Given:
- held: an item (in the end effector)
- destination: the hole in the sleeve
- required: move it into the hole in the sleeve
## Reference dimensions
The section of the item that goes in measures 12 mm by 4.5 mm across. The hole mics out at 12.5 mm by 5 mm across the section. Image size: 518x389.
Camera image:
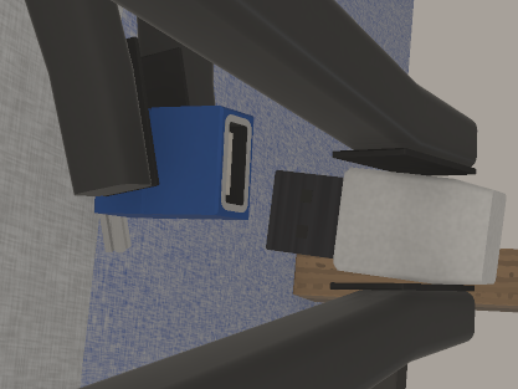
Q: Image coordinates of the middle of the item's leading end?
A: [276, 210]

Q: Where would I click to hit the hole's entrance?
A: [236, 164]

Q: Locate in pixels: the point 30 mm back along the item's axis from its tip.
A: [464, 234]

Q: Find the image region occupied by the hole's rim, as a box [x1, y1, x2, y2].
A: [225, 121, 247, 206]

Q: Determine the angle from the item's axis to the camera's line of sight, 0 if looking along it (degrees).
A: 63 degrees

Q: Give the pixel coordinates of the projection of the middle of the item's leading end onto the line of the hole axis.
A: [281, 163]

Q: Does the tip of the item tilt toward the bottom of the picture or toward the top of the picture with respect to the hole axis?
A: up

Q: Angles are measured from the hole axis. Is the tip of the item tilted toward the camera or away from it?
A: toward

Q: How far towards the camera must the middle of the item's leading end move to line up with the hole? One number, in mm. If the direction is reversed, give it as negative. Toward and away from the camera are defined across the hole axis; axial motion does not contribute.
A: -2

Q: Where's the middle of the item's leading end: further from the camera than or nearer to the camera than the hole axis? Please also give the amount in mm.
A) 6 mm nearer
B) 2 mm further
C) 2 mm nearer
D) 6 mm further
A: C

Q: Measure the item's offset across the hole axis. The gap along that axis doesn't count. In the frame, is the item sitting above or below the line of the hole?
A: Below
